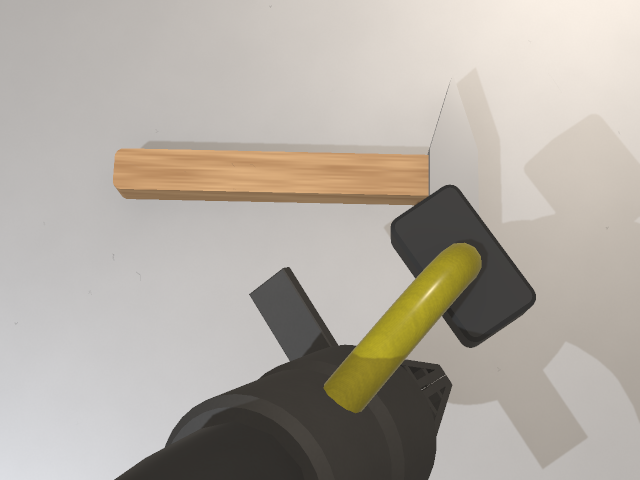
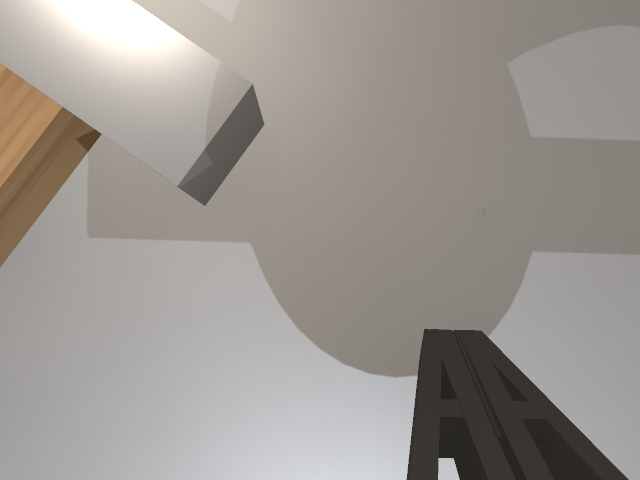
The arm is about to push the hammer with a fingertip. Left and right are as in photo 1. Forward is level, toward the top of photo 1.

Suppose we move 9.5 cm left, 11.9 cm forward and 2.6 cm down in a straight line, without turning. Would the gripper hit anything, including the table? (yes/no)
yes
